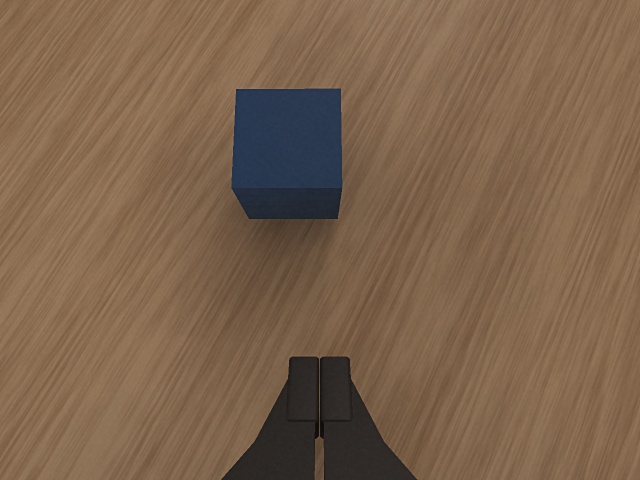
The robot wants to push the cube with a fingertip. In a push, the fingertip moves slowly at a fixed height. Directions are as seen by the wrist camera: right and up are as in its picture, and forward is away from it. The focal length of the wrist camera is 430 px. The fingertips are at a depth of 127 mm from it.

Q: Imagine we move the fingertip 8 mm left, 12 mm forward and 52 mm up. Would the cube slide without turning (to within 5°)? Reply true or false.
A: true

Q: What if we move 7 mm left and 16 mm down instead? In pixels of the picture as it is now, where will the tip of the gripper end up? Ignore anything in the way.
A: (297, 420)
